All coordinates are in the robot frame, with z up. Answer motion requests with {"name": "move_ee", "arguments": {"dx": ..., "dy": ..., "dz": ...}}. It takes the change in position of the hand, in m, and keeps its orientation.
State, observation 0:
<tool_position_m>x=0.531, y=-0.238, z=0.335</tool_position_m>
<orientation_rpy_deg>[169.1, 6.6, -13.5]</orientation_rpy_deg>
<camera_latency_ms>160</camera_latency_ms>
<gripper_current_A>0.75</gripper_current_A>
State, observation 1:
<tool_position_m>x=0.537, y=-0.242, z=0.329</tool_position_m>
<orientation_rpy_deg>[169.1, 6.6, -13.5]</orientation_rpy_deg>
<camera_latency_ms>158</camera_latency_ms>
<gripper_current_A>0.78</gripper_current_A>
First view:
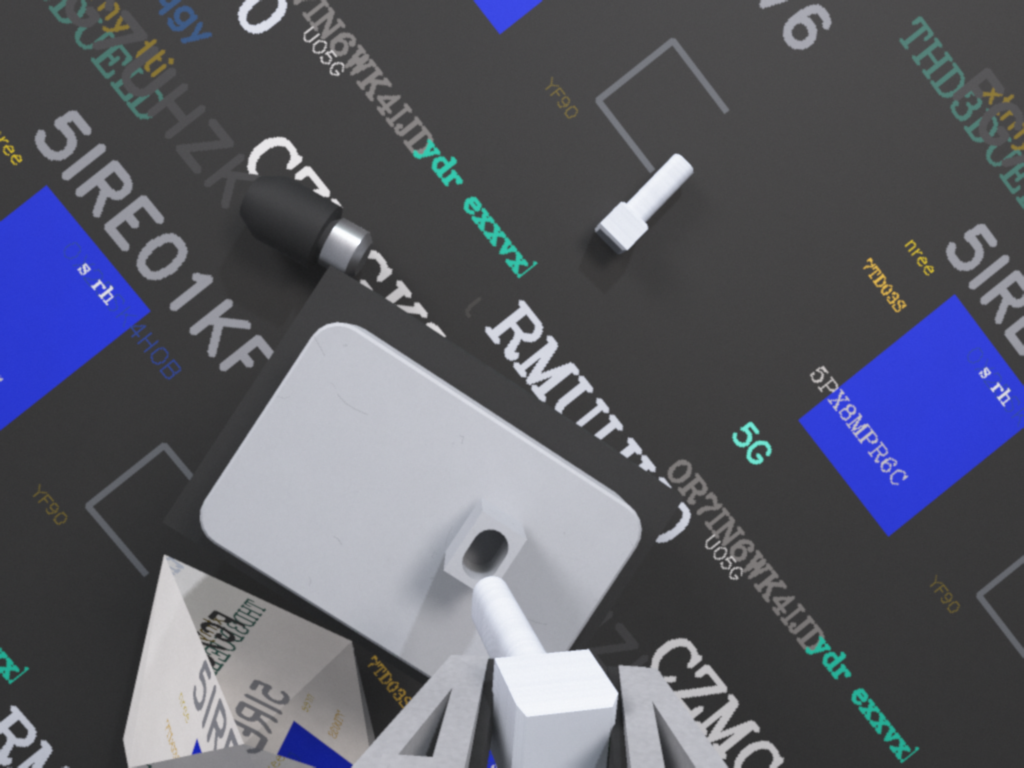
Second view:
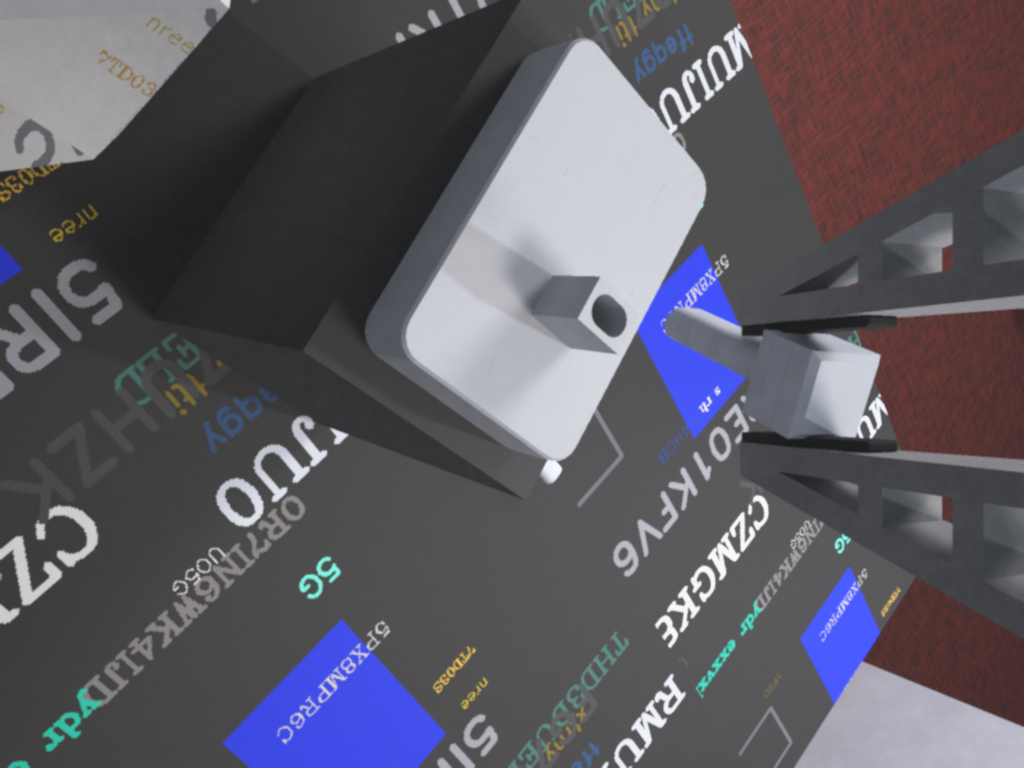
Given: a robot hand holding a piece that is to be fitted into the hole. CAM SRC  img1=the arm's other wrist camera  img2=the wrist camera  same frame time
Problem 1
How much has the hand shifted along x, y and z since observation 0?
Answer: x=0.006, y=-0.004, z=-0.006
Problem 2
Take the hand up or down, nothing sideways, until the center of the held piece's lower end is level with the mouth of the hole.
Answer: {"name": "move_ee", "arguments": {"dx": 0.000, "dy": 0.000, "dz": -0.021}}
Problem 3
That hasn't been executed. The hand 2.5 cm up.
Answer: {"name": "move_ee", "arguments": {"dx": 0.000, "dy": 0.000, "dz": 0.025}}
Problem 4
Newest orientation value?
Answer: [169.1, 6.6, -13.5]
